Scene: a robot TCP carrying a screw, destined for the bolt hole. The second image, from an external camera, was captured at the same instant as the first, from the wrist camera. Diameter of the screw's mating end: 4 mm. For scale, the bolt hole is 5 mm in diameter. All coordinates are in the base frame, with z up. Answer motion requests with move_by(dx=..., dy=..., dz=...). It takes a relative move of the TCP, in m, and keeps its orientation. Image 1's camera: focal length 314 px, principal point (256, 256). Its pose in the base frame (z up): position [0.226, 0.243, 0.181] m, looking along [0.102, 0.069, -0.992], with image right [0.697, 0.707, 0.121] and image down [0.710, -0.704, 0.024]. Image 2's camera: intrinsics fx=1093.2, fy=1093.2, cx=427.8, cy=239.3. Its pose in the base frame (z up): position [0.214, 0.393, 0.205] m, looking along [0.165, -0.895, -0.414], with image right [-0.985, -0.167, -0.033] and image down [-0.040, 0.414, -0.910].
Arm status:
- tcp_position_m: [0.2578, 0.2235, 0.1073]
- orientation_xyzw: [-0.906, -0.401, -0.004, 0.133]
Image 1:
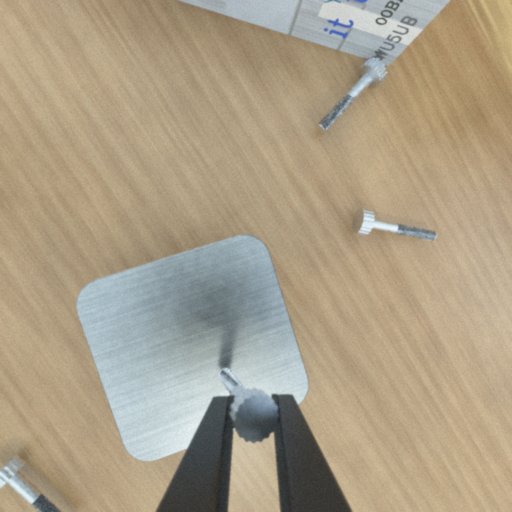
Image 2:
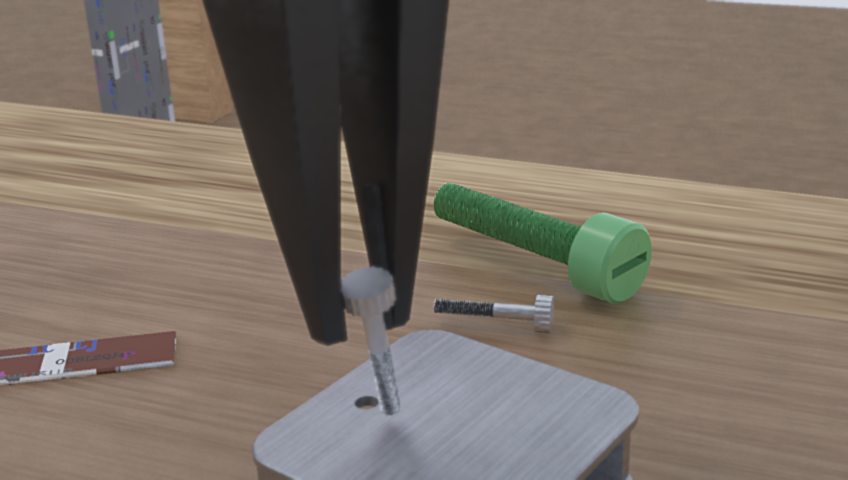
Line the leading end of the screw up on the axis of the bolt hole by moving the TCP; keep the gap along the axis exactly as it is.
move_by(dx=0.0063, dy=-0.0057, dz=0.0000)
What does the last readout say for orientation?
[-0.906, -0.401, -0.004, 0.133]
